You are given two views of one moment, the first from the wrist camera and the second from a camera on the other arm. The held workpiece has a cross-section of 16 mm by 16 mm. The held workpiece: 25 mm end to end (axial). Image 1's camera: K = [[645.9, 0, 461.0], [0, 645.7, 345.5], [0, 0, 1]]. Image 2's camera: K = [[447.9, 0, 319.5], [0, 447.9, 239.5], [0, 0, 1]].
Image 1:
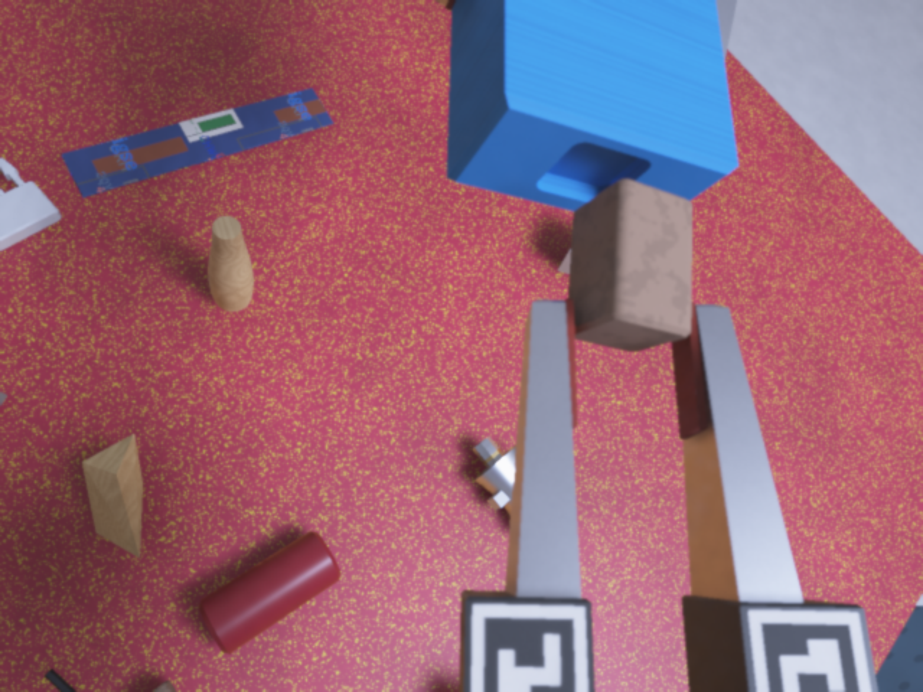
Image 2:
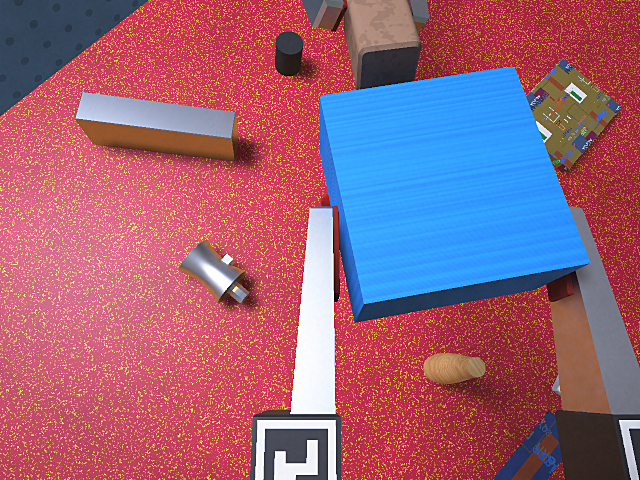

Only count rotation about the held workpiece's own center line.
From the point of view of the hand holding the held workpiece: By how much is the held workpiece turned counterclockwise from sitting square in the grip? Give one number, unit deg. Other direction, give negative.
-22
